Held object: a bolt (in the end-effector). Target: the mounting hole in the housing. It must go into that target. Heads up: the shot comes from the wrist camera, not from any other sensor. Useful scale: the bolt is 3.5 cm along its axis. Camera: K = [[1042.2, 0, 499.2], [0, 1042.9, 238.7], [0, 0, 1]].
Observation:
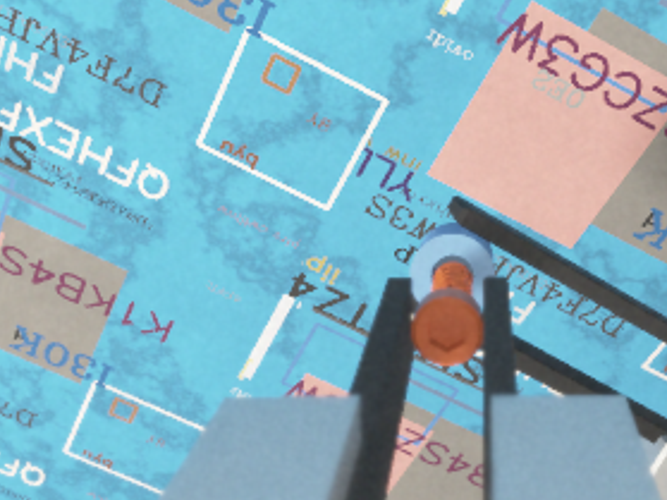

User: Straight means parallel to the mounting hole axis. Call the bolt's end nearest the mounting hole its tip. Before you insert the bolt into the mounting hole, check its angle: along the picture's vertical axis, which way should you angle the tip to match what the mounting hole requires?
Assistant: Down
